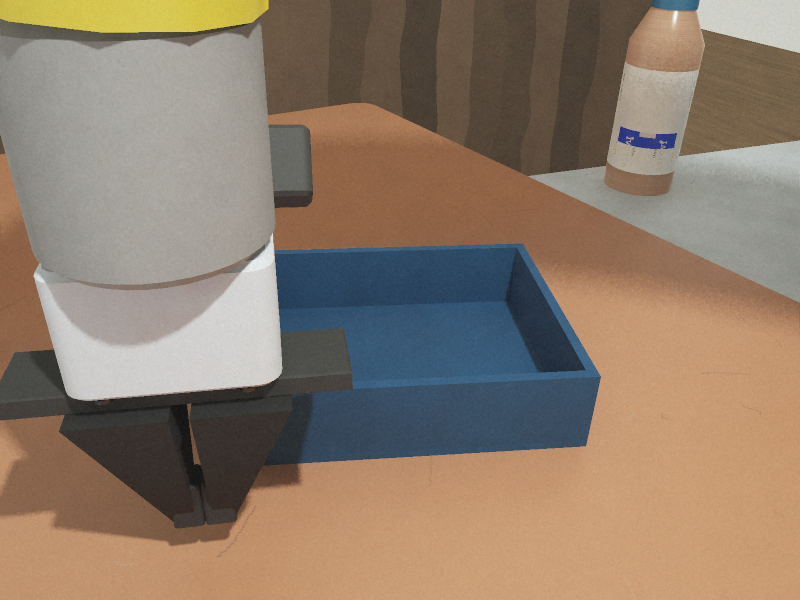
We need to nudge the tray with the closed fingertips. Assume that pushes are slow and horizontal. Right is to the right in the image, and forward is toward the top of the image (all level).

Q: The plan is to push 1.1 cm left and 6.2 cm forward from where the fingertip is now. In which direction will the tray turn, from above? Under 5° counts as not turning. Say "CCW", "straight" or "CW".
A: CW
